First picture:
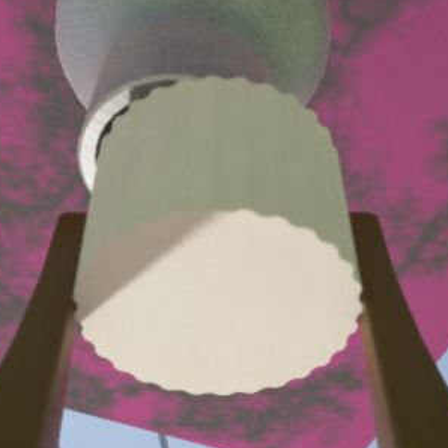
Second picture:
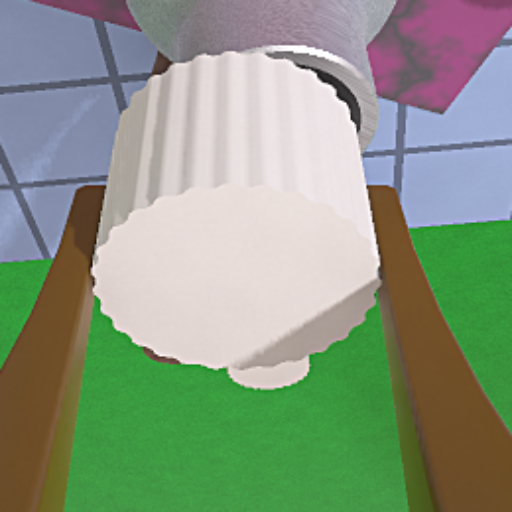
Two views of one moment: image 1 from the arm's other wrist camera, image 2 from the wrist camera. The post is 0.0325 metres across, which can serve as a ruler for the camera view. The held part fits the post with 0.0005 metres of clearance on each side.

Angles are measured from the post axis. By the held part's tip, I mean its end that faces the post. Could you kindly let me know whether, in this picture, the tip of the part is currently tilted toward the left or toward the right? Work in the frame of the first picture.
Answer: The tip is tilted toward the left.
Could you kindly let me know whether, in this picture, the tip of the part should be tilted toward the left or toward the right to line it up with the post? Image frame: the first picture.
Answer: The tip should be tilted toward the right.
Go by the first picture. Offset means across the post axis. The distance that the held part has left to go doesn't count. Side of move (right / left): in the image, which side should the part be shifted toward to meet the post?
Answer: Left
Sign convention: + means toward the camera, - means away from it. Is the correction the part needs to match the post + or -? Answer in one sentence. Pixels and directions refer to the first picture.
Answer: The correction is -.
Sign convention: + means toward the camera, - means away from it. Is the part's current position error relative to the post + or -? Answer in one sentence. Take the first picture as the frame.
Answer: The error is +.
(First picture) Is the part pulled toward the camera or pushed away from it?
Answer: pulled
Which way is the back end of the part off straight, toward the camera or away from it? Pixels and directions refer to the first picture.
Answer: Away from the camera, by 5°.
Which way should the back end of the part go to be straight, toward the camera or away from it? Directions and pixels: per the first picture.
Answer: Toward the camera, by 5°.
